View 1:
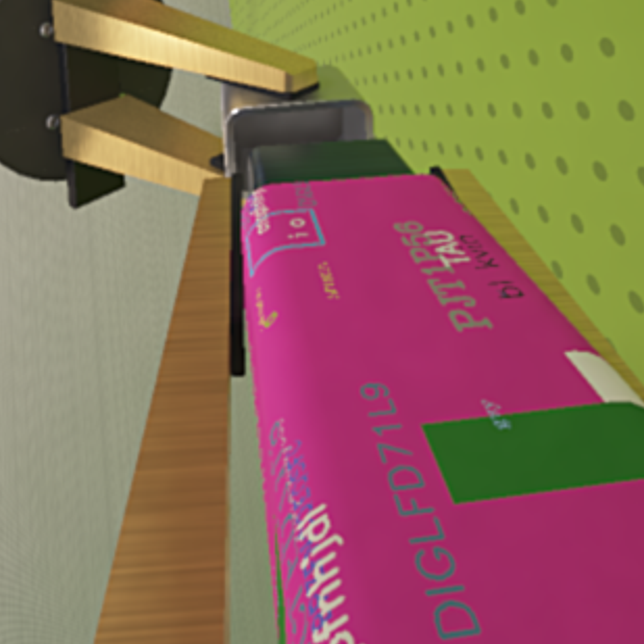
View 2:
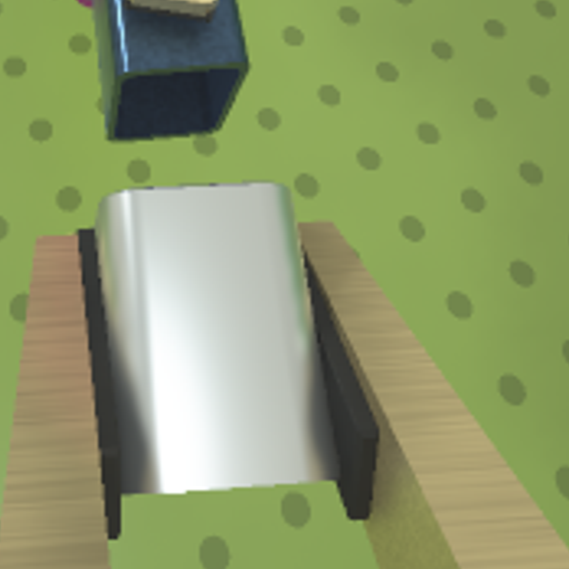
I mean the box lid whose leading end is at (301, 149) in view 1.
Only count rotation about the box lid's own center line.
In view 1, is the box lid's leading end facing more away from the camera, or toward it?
Toward
